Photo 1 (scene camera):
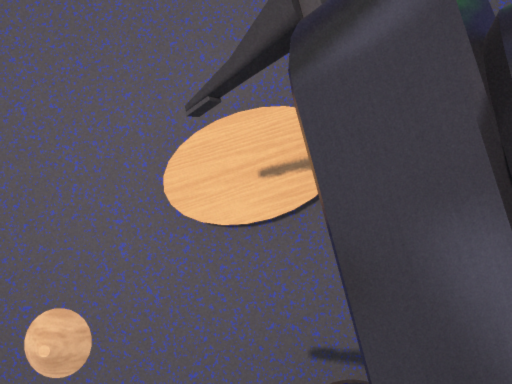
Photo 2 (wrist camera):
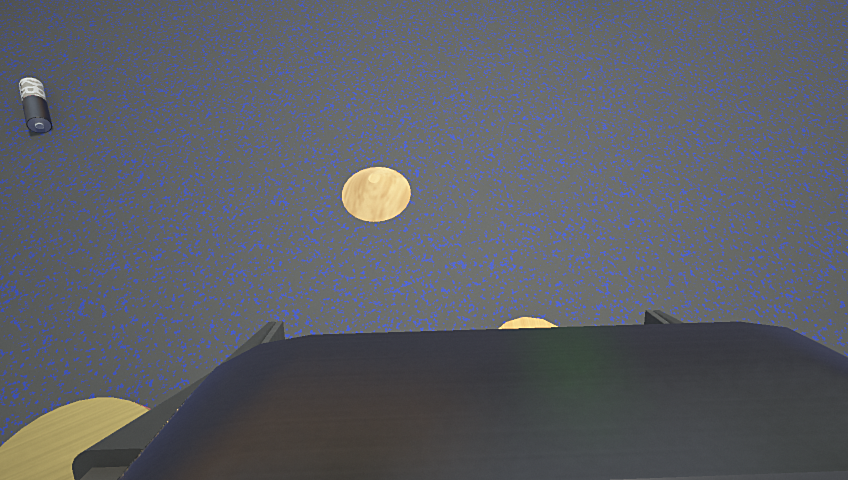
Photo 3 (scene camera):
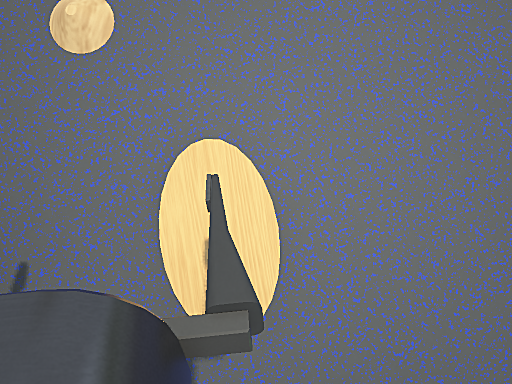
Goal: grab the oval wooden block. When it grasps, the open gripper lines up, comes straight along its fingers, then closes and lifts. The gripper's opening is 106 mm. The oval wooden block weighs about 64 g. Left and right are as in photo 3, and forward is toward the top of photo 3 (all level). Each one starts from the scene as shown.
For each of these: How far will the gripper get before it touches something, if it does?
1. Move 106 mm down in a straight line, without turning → About 95 mm
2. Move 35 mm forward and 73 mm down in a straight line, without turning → All the way
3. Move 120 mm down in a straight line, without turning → About 96 mm
